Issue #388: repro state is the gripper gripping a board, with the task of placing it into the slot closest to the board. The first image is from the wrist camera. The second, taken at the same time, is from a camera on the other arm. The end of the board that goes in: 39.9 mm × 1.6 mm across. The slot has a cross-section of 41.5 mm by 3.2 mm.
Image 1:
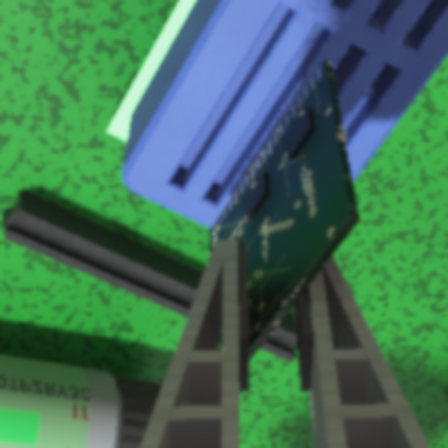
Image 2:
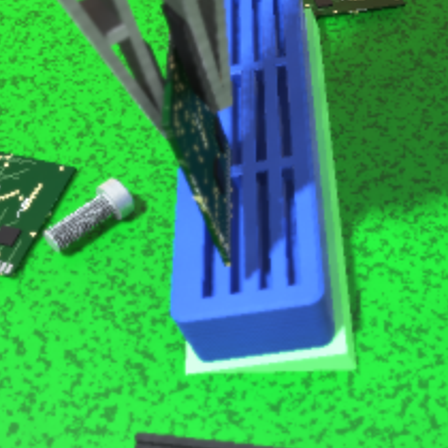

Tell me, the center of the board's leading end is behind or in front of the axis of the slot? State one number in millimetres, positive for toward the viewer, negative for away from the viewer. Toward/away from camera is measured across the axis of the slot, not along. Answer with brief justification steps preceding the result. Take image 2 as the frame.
Image 2: leading end at (228, 205), slot at (236, 229)
Image 1: leading end at (267, 150), slot at (264, 120)
Let g be the gap along the axis, d the offset away from image 2's camera, and s the offset to the right in image 2
s ≈ 0.4 mm
In image 2 it looks 6.7 mm out along the axis: 0.67 g + 0.75 d = 6.7
In image 1 it looks 5.3 mm out along the axis: 0.48 g - 0.84 d + 0.27 s = 5.3
Solving: g = 10.3 mm, d = -0.3 mm
Answer: 0.3
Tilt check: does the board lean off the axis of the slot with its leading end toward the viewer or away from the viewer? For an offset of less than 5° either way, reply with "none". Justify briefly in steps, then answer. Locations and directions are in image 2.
Leading end at (228, 205)
30 mm back along its center line: (194, 119)
If it were straight, that would be at (194, 119)
The difference has a component of 0.6 px toward the viewer
At about 2.89 px/mm, that's 0.6 / 2.89 = 0.2 mm
Its rear end leans asin(0.2 / 30) = 0° that way
Answer: none
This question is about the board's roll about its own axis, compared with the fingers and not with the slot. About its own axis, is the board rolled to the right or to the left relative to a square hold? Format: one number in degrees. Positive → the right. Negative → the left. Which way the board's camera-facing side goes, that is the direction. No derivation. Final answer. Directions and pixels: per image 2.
-30
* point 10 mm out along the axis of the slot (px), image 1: (265, 147)
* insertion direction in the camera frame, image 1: [0.00, -0.62, 0.78]
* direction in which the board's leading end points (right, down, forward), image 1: [0.00, -0.63, 0.78]
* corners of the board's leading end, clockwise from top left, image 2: (225, 151), (231, 150), (231, 266), (224, 267)
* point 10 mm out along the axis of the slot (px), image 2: (226, 206)
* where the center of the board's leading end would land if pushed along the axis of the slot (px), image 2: (237, 230)
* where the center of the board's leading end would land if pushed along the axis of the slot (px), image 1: (265, 122)
